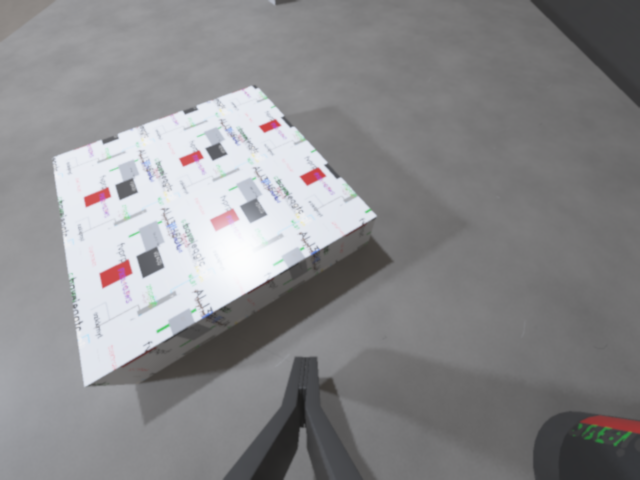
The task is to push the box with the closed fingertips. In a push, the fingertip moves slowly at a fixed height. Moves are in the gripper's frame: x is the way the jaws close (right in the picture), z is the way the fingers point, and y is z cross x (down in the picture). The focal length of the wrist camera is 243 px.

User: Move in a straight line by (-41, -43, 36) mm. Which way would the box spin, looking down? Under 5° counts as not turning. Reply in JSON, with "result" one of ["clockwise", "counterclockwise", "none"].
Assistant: {"result": "none"}
